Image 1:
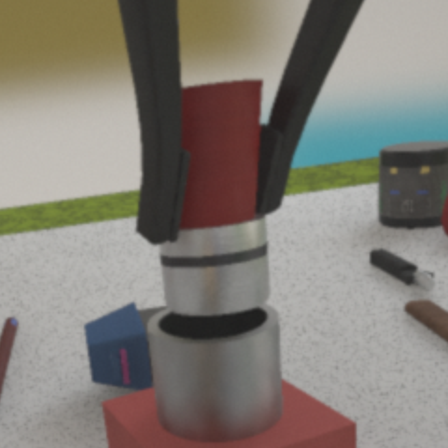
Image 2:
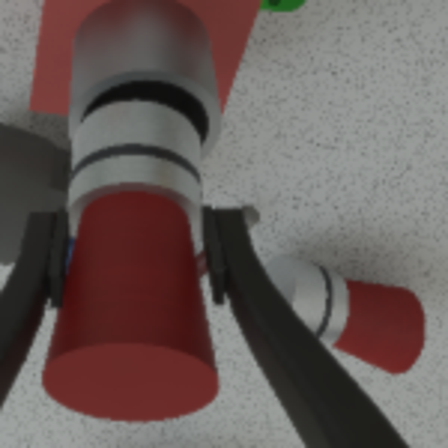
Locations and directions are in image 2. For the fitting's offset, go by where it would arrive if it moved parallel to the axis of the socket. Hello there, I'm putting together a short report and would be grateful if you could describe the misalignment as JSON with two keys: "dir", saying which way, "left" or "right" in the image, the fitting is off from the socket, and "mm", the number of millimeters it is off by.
{"dir": "left", "mm": 2.1}
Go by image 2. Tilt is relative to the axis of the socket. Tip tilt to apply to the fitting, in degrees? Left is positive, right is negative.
+3°
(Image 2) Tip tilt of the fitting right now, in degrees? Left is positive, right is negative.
-3°
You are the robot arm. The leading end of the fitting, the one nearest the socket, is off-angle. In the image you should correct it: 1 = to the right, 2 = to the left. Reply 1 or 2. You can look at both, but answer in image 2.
2
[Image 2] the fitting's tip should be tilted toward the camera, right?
no
